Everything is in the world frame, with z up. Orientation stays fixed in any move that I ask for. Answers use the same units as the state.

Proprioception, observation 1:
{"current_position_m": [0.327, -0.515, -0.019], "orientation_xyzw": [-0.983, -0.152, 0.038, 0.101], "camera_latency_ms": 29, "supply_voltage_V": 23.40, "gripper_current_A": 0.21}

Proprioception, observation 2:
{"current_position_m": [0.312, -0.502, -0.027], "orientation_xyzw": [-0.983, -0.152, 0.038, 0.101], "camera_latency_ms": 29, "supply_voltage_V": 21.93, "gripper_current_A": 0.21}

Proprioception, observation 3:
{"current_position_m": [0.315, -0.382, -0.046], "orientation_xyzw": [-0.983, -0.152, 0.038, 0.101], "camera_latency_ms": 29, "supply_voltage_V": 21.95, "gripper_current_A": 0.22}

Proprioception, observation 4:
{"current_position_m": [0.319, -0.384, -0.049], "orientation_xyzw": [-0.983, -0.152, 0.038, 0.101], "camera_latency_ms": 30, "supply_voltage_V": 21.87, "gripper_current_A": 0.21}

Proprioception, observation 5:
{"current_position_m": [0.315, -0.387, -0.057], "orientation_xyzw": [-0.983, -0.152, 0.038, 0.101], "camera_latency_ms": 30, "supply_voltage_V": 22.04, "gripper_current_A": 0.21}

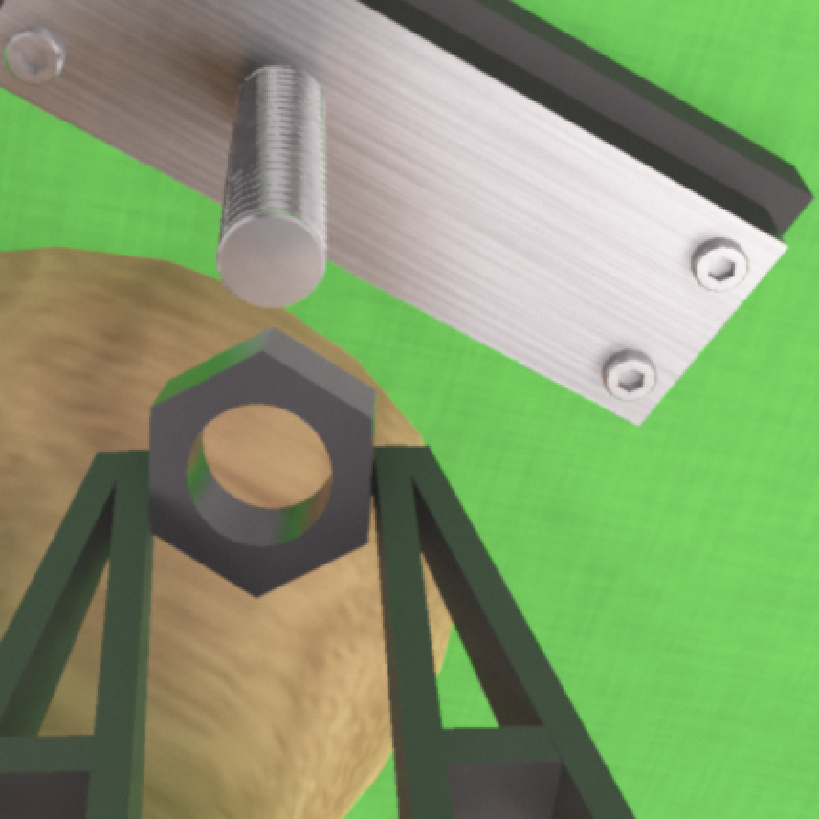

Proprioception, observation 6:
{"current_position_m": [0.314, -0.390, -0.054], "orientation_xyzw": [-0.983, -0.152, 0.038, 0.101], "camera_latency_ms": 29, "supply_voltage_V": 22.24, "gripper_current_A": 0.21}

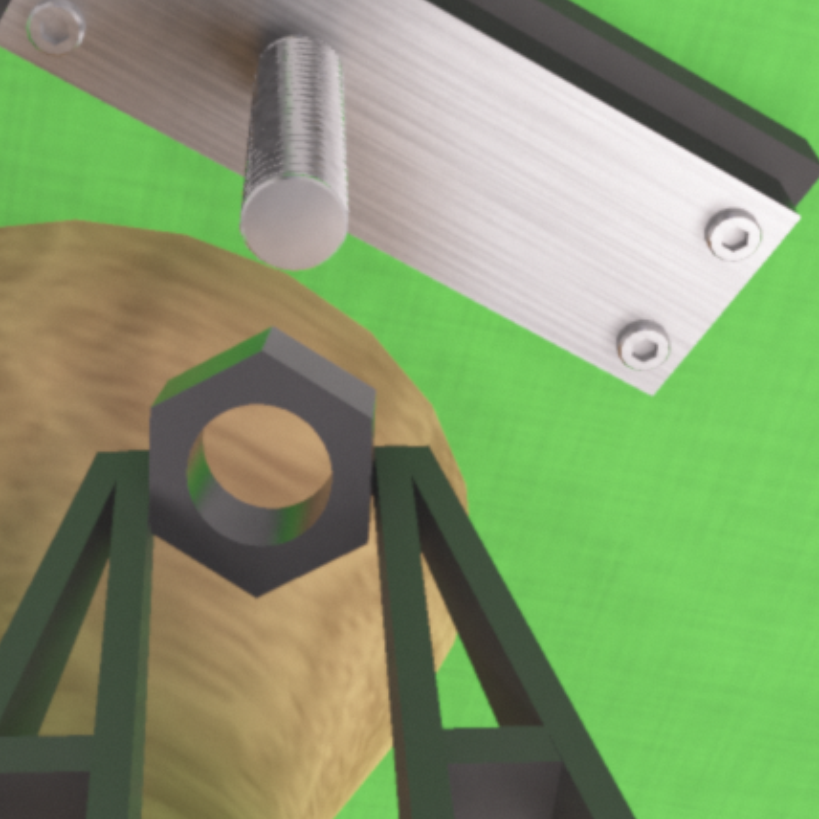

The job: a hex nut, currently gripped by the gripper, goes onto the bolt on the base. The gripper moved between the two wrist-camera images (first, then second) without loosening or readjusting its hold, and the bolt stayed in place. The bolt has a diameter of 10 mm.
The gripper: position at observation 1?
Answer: [0.327, -0.515, -0.019]
